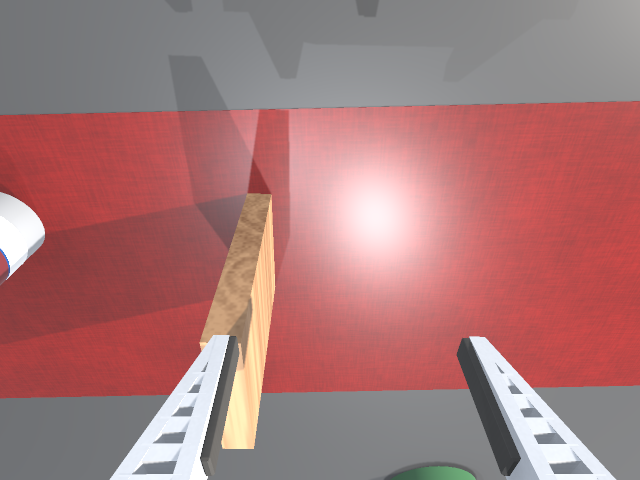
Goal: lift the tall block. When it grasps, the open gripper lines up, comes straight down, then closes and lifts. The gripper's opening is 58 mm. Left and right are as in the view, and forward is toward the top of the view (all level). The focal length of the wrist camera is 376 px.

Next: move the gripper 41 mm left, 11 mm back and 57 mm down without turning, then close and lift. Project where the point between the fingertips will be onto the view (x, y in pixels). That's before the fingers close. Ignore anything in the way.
(236, 251)

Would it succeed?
Yes
